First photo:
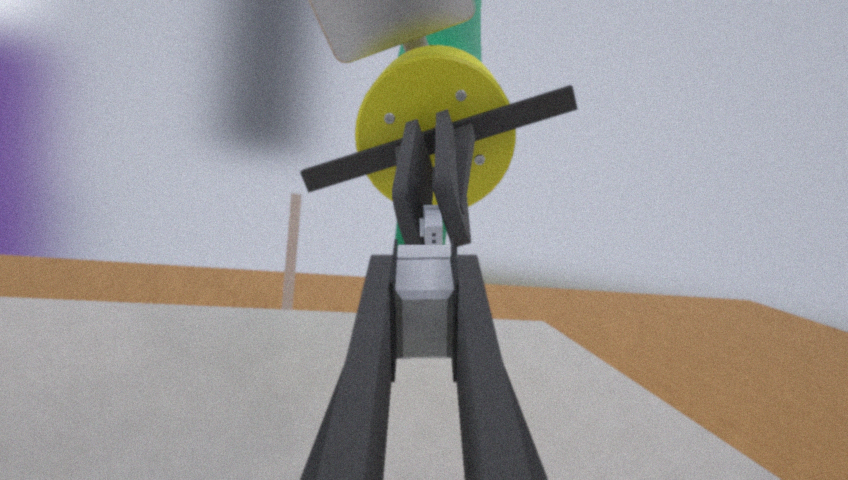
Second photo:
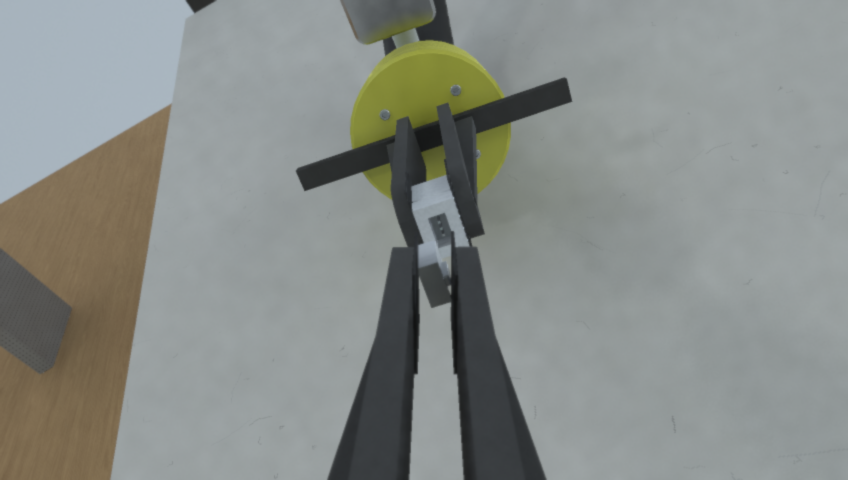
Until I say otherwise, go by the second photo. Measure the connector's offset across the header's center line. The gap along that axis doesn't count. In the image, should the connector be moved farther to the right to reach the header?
Yes
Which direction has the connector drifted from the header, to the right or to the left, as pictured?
It has drifted to the left.
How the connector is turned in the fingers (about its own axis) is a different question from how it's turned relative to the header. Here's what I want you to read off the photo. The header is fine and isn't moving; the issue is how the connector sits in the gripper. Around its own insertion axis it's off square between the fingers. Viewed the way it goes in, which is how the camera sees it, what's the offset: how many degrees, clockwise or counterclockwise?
18 degrees counterclockwise
